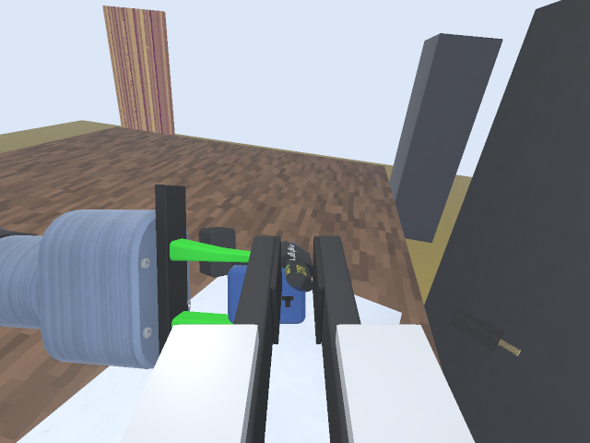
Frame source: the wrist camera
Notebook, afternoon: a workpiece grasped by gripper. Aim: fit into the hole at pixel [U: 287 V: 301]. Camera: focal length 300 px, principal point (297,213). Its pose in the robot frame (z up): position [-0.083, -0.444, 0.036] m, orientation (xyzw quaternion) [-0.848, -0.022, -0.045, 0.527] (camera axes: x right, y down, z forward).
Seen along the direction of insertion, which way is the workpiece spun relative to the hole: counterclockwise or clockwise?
It's spun clockwise.
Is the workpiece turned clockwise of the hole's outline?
Yes.
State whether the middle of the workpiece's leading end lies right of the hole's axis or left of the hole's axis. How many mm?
3.0 mm right
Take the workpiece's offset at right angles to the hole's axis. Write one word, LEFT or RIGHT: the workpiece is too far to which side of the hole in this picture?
RIGHT
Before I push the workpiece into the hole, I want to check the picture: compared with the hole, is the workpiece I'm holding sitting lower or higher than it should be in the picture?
higher
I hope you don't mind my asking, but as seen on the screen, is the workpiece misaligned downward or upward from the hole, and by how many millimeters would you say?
Upward, 26.6 mm
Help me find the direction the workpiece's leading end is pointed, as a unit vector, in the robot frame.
[0.01, 0.92, -0.39]
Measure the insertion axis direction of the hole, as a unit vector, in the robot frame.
[0.04, 0.92, -0.39]
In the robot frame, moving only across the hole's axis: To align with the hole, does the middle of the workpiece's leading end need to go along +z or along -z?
-z
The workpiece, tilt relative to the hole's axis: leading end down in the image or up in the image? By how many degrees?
1 degree up
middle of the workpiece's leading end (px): (294,248)
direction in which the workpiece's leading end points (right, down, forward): [-0.04, -0.06, 1.00]
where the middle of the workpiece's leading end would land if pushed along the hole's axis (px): (294,247)
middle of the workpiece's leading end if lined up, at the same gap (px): (287,303)
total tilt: 2 degrees
